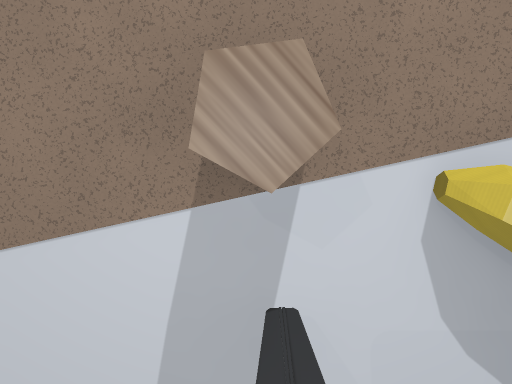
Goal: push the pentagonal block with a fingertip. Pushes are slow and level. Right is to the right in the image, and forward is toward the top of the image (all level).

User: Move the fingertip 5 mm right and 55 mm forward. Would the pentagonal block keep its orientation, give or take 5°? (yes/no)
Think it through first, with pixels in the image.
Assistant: The push goes from [281, 312] to [300, 135].
In the image, it goes mostly up.
The center of mass is at [259, 116].
The push's line passes right of the center of mass.
Pushing up, right of the center of mass, turns it counterclockwise.
Answer: no
